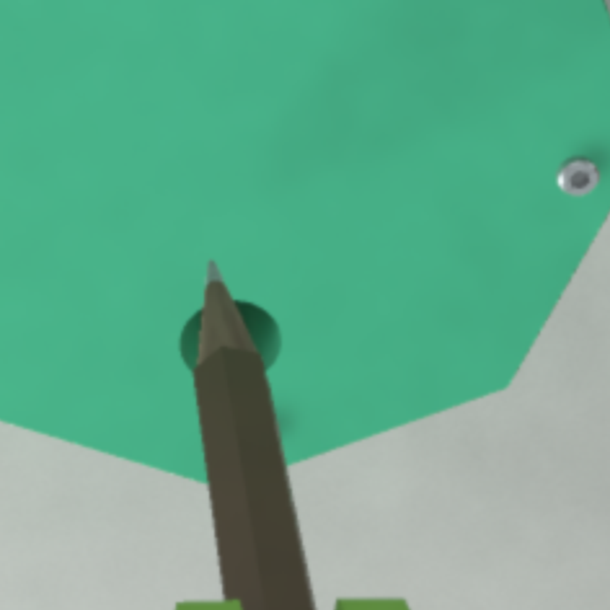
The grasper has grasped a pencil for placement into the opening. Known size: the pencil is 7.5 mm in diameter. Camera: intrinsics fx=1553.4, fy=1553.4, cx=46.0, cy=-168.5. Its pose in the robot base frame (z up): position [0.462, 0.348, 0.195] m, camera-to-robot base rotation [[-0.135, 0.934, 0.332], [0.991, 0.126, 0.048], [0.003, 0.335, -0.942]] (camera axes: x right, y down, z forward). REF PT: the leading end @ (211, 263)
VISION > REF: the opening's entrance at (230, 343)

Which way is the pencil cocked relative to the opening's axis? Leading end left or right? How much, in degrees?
0°
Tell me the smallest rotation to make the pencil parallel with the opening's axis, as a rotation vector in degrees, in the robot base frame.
[0, 0, 0]
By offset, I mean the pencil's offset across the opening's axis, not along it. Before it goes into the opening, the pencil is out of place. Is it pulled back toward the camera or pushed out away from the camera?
Pulled back
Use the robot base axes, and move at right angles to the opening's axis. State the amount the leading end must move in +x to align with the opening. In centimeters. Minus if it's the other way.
1.44
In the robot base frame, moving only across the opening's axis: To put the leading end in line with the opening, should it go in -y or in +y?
+y
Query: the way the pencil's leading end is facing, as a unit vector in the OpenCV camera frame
[0.00, -0.34, 0.94]
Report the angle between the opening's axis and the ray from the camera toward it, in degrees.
38°
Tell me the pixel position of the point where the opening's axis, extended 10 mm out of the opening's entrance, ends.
(241, 405)
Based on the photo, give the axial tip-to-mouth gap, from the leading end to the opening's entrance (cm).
0.65 cm
